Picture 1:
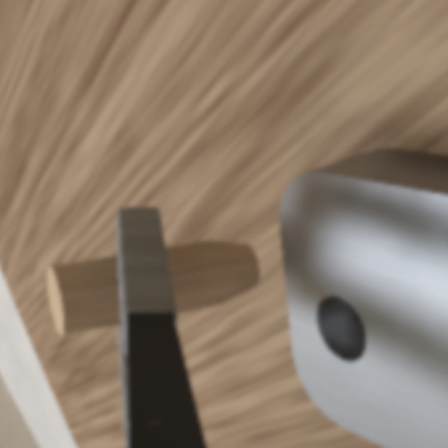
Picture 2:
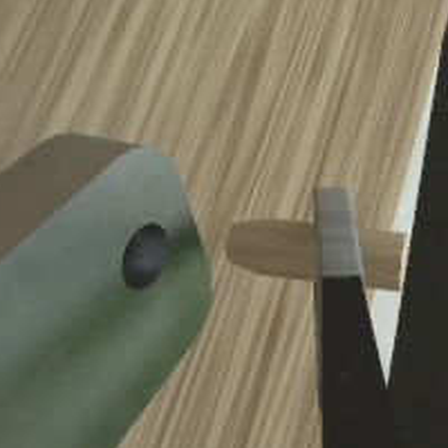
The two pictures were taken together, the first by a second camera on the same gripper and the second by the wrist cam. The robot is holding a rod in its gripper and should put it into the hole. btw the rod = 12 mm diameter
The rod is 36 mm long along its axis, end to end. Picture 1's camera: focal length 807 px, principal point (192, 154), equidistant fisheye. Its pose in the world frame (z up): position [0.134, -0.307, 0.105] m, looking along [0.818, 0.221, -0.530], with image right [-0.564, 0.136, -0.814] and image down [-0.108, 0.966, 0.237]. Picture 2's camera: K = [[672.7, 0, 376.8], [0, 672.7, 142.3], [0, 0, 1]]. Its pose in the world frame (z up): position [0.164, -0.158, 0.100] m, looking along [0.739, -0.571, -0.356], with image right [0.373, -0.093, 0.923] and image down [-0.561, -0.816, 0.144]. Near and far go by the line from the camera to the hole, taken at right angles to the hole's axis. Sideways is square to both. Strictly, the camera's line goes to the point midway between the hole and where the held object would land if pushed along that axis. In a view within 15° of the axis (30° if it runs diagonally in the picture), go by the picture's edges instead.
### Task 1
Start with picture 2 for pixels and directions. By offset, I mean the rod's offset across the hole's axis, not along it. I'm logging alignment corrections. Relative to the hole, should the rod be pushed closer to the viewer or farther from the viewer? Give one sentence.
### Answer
It should be pushed closer to the viewer.
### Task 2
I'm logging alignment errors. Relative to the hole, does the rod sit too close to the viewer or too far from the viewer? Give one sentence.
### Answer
It sits too far from the viewer.
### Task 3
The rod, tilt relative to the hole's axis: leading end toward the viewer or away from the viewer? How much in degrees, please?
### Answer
12 degrees toward
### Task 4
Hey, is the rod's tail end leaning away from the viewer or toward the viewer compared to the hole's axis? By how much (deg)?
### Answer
12 degrees away
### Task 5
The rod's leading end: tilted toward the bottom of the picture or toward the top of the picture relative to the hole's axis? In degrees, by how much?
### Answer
6 degrees down
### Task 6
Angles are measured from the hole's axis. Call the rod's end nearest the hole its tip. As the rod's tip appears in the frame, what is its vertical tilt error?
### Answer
Tip tilted down
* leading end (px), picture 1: (249, 265)
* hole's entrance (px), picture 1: (340, 329)
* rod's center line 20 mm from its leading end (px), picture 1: (146, 285)
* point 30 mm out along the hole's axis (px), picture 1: (203, 396)
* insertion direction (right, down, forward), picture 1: [0.81, -0.24, 0.53]
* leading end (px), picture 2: (232, 242)
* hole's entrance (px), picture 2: (146, 256)
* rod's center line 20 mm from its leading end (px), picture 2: (325, 253)
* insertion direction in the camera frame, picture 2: [-0.92, -0.14, 0.36]
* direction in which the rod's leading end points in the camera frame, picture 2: [-0.99, -0.09, 0.13]
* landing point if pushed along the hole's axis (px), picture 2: (209, 237)
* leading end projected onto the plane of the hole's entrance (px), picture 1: (273, 256)
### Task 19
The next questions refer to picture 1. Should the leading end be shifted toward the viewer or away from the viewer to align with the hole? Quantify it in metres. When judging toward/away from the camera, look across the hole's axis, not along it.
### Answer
0.0096 m toward
